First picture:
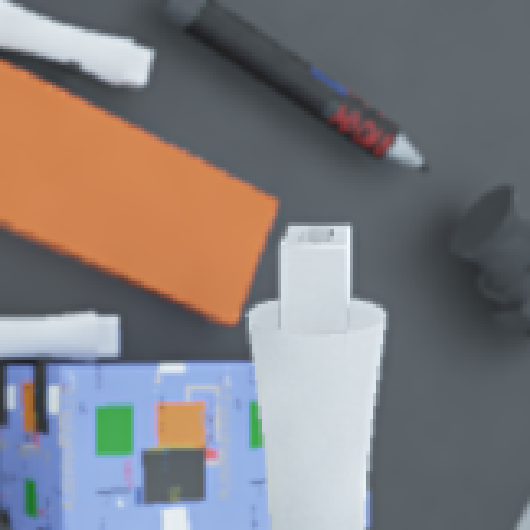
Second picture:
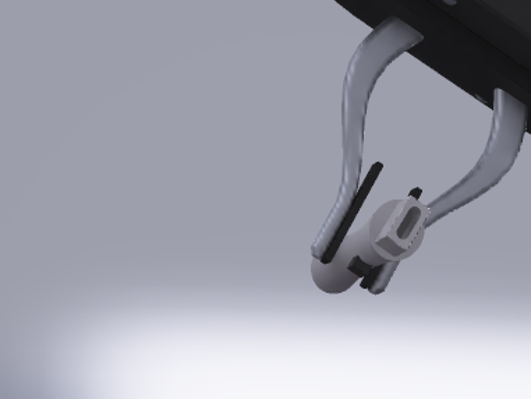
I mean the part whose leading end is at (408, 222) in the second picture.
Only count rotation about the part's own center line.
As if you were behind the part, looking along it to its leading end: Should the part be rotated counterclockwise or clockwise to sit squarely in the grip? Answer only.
clockwise
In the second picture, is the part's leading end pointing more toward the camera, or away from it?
toward
